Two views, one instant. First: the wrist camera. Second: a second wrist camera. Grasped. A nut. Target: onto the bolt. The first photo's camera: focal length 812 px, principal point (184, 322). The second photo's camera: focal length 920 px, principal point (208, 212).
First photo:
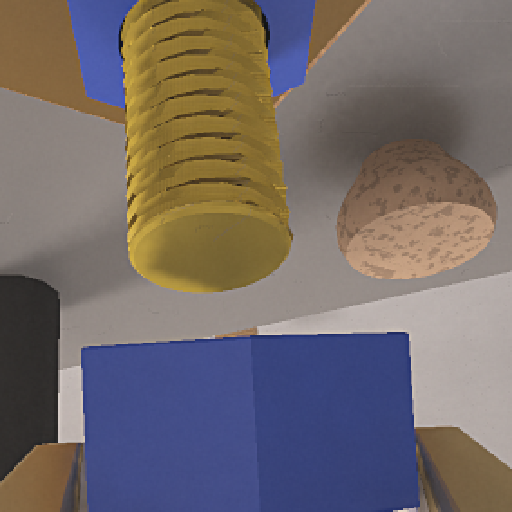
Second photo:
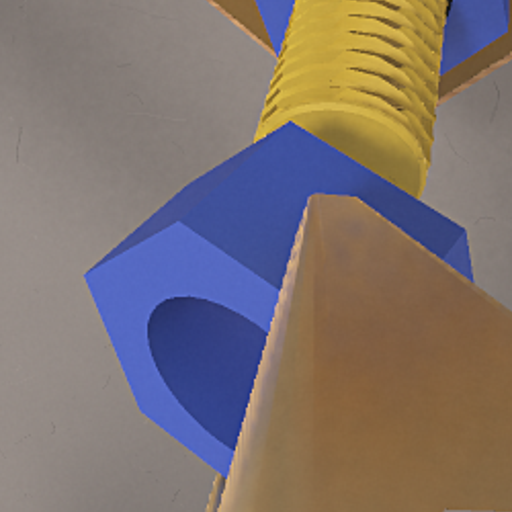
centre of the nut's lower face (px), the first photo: (239, 342)
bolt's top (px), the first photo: (210, 256)
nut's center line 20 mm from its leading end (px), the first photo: (247, 495)
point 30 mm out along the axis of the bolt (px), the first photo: (226, 460)
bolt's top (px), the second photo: (336, 173)
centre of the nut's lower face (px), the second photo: (331, 277)
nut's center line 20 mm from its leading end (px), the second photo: (237, 385)
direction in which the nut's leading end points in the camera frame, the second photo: [0.59, -0.55, 0.59]
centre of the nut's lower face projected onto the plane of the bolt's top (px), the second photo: (347, 192)
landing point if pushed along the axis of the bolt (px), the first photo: (230, 246)
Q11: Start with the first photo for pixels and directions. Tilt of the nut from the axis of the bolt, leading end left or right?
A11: right
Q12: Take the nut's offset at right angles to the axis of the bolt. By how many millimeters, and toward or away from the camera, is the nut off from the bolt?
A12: 2 mm toward the camera.
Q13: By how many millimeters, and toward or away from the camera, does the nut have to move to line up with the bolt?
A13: 2 mm away from the camera.
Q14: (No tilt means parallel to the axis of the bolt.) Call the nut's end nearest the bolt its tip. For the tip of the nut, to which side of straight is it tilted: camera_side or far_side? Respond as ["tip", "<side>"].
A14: ["tip", "camera_side"]
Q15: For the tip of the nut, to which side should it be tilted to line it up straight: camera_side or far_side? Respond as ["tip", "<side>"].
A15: ["tip", "far_side"]
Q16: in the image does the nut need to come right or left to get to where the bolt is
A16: left
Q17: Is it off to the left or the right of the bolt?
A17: right
